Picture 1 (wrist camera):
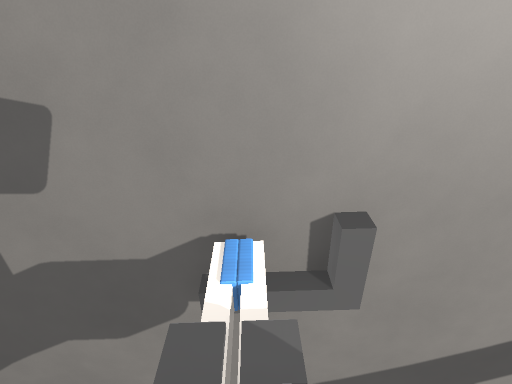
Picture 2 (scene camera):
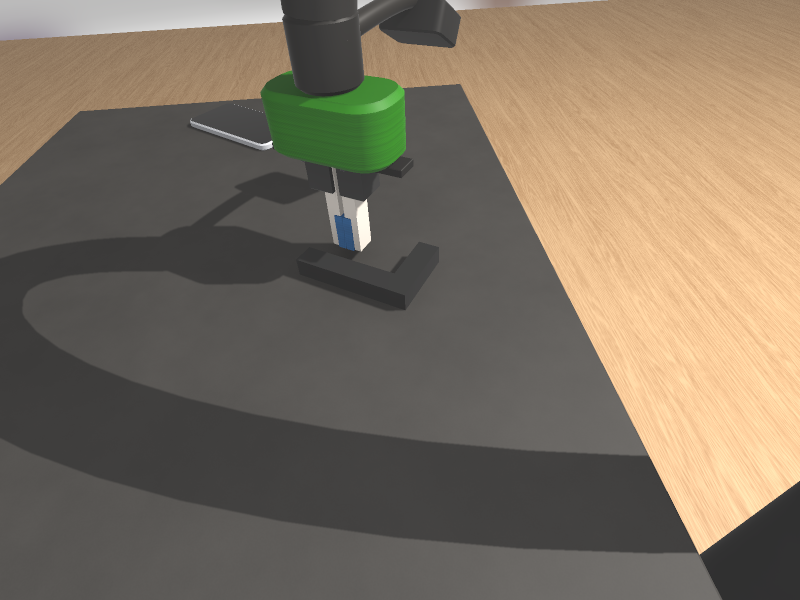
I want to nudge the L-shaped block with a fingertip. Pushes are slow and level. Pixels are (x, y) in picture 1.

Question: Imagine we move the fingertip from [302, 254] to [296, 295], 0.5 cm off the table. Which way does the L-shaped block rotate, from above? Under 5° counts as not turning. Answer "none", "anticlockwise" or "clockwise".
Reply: none
